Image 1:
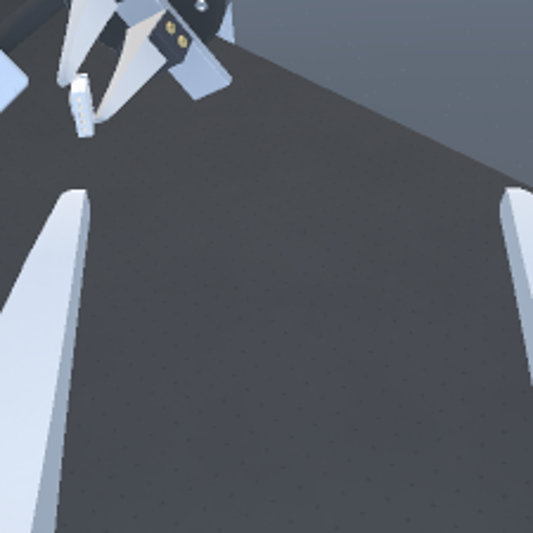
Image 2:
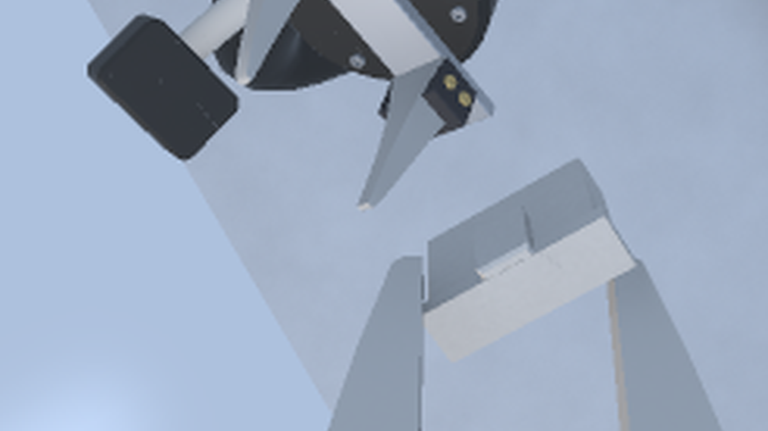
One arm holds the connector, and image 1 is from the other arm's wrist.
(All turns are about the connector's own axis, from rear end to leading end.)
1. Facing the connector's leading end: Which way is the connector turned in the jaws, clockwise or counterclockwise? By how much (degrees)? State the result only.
clockwise, 32 degrees
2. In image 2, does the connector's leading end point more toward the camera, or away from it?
away
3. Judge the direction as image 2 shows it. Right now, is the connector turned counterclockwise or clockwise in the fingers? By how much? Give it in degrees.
counterclockwise, 32 degrees
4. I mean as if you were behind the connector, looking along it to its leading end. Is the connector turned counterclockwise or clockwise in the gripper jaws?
counterclockwise
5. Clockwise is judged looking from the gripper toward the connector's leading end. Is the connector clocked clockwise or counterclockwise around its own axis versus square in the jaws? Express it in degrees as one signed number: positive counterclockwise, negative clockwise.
32
